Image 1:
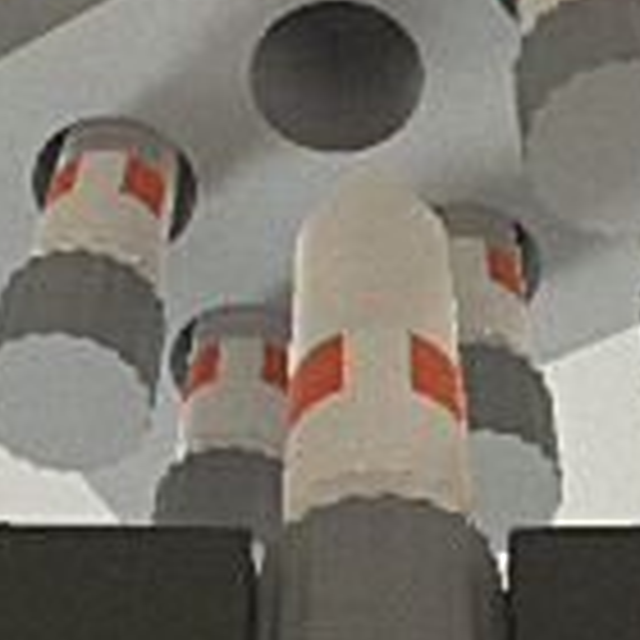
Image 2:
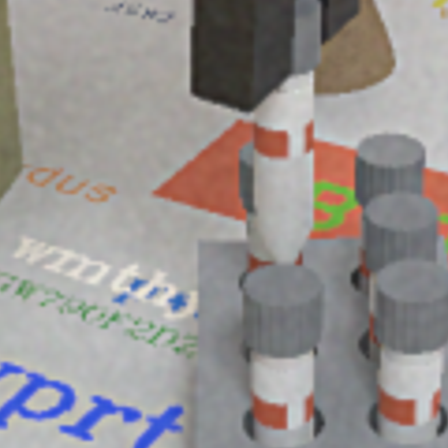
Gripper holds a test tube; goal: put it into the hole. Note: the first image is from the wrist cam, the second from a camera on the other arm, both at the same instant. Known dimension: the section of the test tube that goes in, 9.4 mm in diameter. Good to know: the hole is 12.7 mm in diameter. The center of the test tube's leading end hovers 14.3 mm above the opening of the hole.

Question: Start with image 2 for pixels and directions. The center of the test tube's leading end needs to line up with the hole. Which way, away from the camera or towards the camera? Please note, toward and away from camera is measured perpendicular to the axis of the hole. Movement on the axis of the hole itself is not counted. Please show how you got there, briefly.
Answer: Image 2: leading end at (285, 268), hole at (279, 348)
Image 1: leading end at (371, 181), hole at (336, 78)
Let g be the gap along the axis, d the offset away from image 2's camera, and s the offset to the right in image 2
s ≈ 1.1 mm
In image 2 it looks 12.9 mm out along the axis: 0.81 g + 0.59 d = 12.9
In image 1 it looks 2.6 mm across the axis (right is positive): 0.87 d + 0.5 s = 2.6
Solving: g = 14.2 mm, d = 2.4 mm
So: Towards
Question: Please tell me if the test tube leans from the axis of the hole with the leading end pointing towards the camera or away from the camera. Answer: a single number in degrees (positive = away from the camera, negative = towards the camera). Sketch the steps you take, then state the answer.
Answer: If it were straight, the test tube would be seen about 56° from end-on
It's seen about 57° from end-on
Its tail end leans 57 - 56 = 1° away from the camera, so its leading end points towards the camera
So: -1
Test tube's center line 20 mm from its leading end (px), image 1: (374, 368)
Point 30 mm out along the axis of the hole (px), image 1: (325, 326)
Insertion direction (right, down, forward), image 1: [0.00, -0.57, 0.82]
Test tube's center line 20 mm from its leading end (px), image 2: (283, 159)
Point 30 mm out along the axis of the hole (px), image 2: (277, 192)
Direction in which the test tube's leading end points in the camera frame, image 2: [0.04, 0.88, 0.47]
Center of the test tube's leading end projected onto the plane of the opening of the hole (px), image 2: (285, 339)
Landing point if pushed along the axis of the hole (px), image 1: (372, 77)
